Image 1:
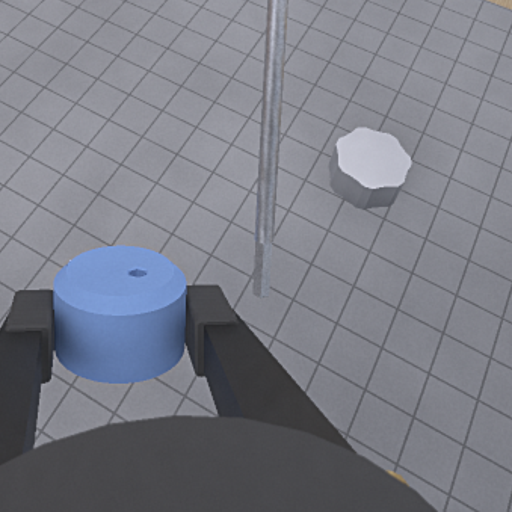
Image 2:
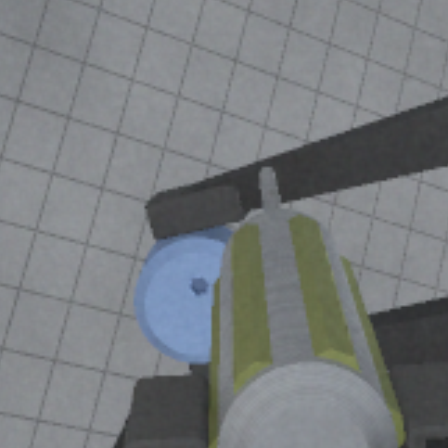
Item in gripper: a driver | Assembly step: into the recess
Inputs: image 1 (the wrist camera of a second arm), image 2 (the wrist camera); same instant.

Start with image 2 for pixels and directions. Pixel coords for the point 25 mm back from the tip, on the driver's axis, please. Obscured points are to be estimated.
(271, 200)

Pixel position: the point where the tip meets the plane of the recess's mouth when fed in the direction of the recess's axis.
(267, 168)

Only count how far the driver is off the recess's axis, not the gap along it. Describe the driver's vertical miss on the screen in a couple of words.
Too far up

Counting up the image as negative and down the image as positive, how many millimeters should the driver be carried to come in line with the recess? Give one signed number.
+24 mm

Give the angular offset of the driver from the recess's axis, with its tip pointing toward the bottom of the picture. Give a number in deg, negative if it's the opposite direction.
1

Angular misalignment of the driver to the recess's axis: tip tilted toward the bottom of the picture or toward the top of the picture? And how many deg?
1° down

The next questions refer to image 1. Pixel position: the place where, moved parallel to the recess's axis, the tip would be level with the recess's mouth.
(259, 322)

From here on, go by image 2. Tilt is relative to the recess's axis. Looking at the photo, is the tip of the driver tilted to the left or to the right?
To the left.

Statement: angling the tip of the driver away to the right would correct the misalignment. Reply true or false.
true

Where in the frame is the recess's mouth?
(199, 286)

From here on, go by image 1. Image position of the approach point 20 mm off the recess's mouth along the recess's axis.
(138, 172)

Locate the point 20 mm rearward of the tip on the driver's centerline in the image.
(267, 182)

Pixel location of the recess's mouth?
(137, 271)

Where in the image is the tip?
(260, 293)

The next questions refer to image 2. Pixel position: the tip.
(267, 173)

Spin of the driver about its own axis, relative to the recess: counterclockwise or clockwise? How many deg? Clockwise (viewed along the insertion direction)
Hard to tell from this view: somewhere between 34° clockwise and 7° counterclockwise. A closer look or another angle would help.

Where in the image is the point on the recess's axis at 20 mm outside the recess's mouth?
(193, 316)

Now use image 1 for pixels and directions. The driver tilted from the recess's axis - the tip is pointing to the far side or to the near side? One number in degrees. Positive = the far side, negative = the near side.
2

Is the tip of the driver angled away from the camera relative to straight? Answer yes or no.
yes
